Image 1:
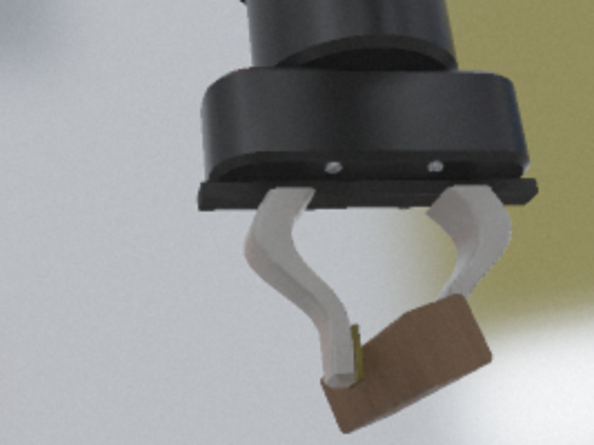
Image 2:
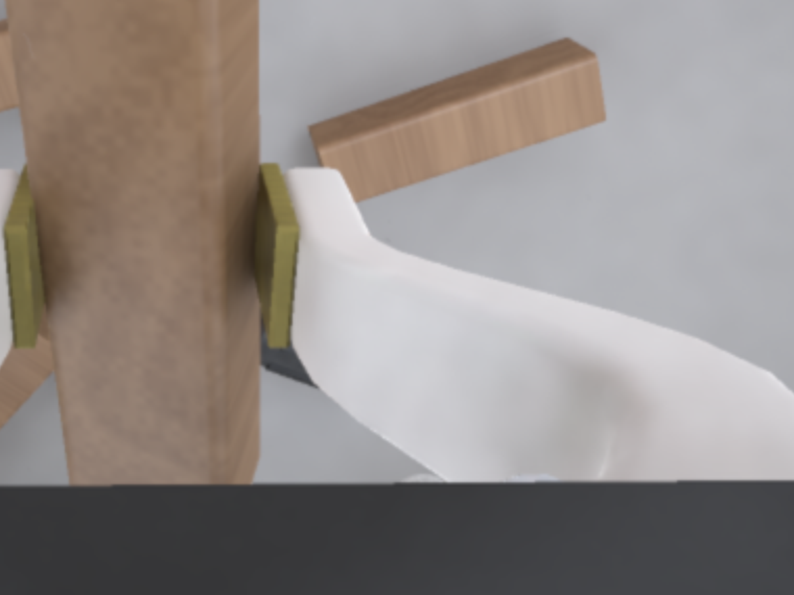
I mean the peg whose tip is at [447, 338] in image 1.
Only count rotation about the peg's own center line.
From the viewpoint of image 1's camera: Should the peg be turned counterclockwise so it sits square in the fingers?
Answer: No
